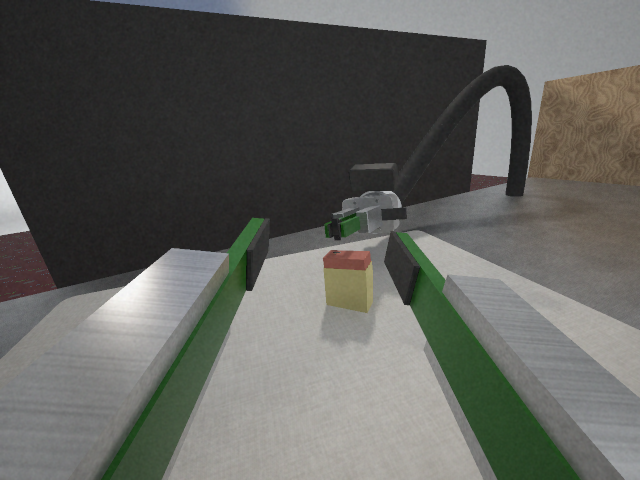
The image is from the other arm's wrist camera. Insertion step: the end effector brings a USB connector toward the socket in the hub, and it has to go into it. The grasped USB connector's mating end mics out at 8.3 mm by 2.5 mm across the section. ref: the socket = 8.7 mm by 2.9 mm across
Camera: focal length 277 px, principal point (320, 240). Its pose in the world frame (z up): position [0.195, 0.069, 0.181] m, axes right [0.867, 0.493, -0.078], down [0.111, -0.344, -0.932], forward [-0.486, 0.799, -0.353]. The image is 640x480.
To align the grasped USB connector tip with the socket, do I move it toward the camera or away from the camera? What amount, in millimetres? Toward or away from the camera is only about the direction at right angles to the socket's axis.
Can't tell exactly from this view: probably between 10.0 mm toward and 3.0 mm away. I'd look again from closer, or from another side.
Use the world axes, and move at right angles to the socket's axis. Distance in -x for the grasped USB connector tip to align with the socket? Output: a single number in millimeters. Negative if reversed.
1.5
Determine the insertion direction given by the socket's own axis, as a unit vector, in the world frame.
[0.08, 0.01, -1.00]
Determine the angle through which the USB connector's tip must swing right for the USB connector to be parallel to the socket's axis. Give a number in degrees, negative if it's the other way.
1
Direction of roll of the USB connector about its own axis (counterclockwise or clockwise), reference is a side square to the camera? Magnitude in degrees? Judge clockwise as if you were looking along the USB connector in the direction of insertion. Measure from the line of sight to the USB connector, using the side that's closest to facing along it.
Hard to tell from this view: somewhere between 72 degrees clockwise and 7 degrees clockwise. I'd look again from closer, or from another side.
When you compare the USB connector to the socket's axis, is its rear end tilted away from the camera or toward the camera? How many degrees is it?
Hard to tell from this view: probably between 6 degrees toward and 23 degrees away. A closer look or another angle would help.
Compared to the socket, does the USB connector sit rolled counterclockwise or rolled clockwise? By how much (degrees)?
Can't tell exactly from this view: probably between 33 degrees clockwise and 32 degrees counterclockwise. I'd look again from closer, or from another side.
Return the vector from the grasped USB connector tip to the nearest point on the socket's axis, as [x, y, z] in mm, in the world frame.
[-1.5, -2.9, -0.1]
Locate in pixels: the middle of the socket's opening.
(336, 252)
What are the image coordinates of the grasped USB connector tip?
(337, 240)
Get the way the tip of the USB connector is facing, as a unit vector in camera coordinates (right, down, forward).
[0.12, 0.98, 0.18]
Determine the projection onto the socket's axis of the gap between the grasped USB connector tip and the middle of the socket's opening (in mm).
14.0 mm
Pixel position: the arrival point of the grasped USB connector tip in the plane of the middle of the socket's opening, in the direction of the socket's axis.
(339, 251)
